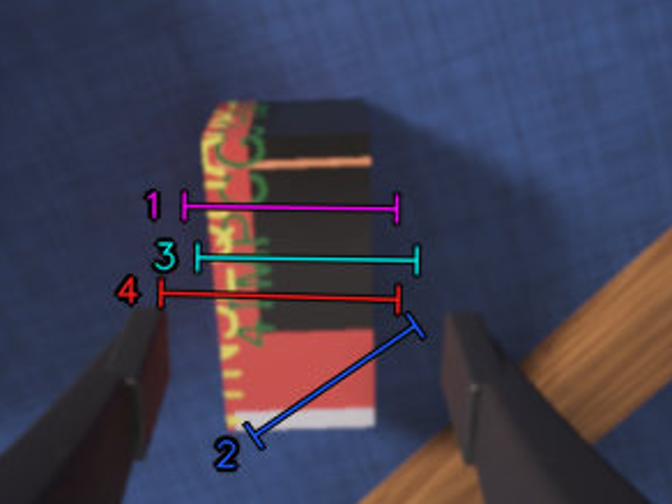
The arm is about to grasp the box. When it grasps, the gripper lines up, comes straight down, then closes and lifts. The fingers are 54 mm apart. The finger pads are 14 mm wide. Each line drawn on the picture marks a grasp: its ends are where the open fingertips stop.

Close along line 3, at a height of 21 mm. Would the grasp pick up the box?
Yes.
